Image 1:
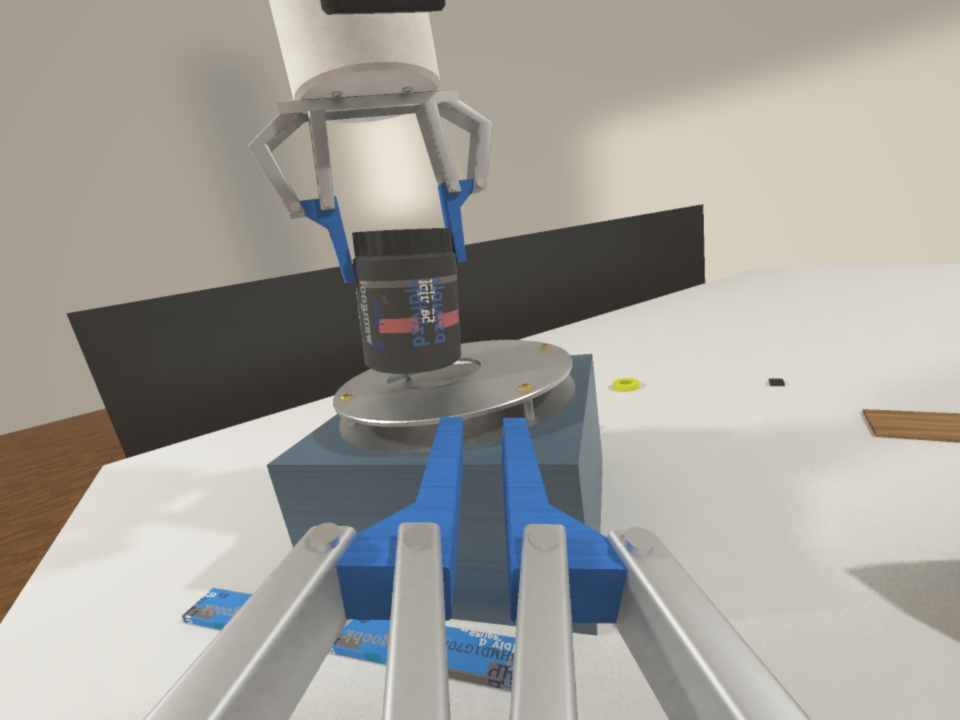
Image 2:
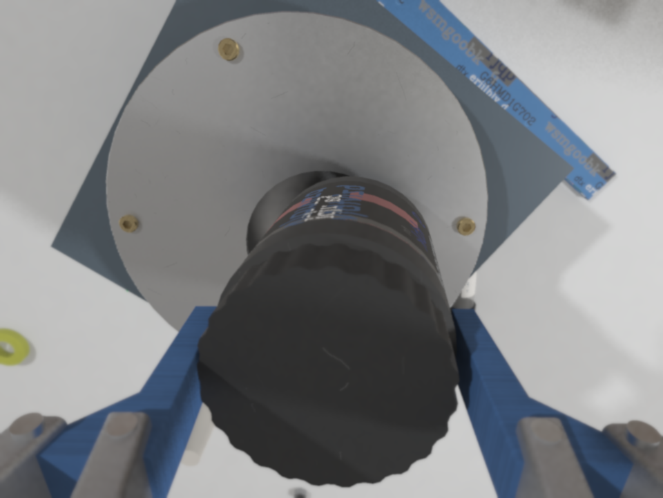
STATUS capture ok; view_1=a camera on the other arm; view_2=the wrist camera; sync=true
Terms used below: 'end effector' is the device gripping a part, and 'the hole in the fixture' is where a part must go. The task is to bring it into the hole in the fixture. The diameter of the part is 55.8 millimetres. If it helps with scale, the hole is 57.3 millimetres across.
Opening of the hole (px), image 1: x=434, y=372
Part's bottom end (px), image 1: x=414, y=360
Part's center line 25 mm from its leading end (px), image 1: x=410, y=318
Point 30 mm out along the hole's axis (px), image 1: x=424, y=323
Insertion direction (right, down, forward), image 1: [0.16, 0.95, 0.26]
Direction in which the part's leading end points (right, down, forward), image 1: [0.05, 0.96, 0.27]
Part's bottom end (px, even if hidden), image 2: x=351, y=253
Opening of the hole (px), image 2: x=322, y=246
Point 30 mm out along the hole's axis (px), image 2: x=319, y=283
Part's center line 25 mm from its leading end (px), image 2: x=345, y=284
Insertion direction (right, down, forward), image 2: [0.01, -0.40, 0.92]
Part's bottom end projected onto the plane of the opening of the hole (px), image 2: x=350, y=242
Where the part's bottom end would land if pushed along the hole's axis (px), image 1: x=417, y=377
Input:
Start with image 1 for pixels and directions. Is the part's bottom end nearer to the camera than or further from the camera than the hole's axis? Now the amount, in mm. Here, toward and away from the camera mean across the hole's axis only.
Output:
3 mm nearer
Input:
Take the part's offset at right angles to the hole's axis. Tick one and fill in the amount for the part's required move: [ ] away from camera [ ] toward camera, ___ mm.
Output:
Away from camera, 3 mm
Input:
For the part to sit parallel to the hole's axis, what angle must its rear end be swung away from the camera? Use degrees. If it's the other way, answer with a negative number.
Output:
1
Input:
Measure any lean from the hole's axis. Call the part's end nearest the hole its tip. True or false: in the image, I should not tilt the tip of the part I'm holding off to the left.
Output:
True
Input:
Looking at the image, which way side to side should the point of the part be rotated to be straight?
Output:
Right
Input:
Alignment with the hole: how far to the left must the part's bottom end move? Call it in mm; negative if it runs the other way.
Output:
-10
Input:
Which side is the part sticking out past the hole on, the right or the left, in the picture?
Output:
left
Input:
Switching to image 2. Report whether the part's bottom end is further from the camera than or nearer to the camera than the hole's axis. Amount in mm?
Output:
2 mm nearer
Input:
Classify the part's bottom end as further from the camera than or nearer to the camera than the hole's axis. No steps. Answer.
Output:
Nearer
